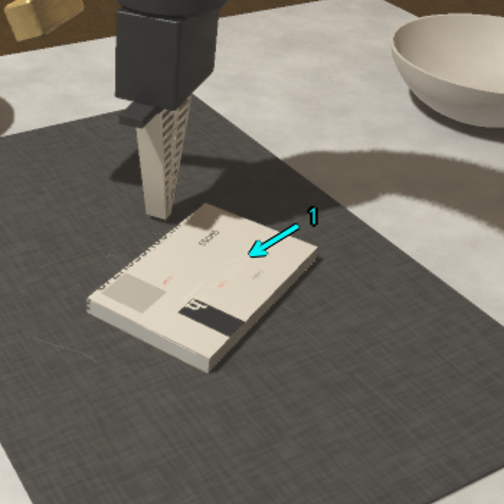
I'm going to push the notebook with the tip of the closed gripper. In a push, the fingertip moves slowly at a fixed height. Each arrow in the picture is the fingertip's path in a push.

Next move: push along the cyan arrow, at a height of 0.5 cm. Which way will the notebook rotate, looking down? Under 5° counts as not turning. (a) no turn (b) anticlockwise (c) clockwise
a
